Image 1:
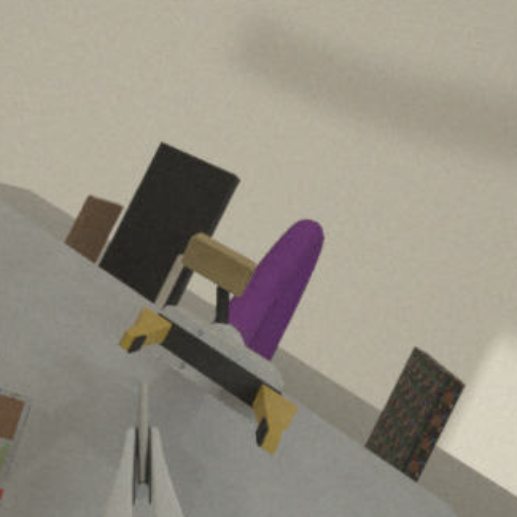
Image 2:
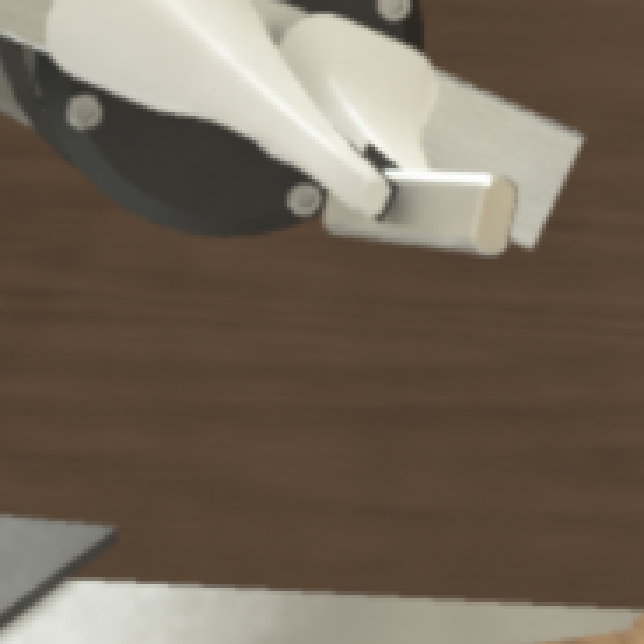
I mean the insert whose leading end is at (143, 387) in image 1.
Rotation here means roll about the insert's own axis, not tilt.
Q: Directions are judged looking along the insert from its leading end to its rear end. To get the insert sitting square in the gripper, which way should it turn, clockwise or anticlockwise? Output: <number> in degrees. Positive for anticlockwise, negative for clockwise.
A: -9
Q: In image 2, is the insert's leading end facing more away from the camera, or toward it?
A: Toward
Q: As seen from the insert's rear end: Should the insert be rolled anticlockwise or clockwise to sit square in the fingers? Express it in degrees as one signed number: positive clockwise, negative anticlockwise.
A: -9
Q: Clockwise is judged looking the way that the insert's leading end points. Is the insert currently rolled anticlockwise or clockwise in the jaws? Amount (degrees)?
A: Clockwise, 9°
